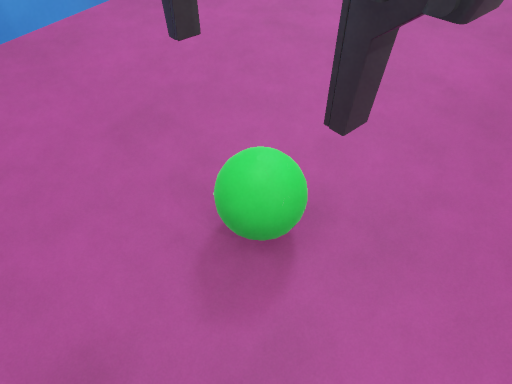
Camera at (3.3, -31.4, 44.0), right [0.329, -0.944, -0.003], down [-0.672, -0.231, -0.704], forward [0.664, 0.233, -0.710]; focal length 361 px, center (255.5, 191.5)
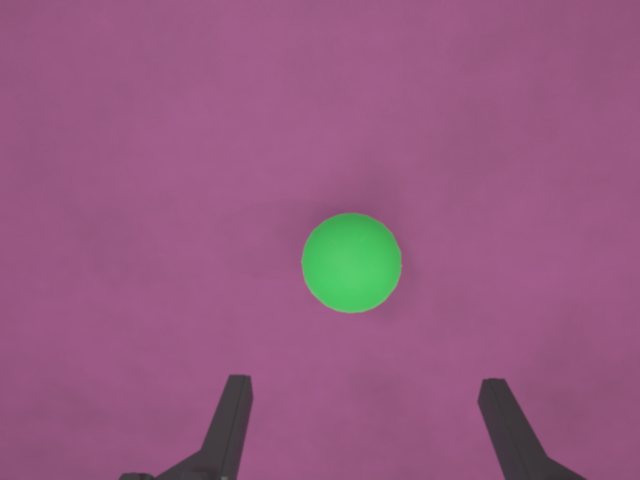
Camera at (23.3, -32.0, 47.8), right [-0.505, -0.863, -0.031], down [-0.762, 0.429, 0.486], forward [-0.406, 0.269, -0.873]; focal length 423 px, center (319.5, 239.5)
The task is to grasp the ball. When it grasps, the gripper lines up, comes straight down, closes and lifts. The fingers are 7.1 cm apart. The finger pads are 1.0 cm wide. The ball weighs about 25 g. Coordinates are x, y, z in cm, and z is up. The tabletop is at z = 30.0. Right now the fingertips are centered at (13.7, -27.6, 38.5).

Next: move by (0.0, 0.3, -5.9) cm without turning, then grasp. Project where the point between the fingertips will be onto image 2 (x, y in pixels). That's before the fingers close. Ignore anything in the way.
(350, 282)

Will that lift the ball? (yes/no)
yes

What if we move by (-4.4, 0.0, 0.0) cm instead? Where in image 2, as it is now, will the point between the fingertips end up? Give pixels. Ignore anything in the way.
(421, 464)
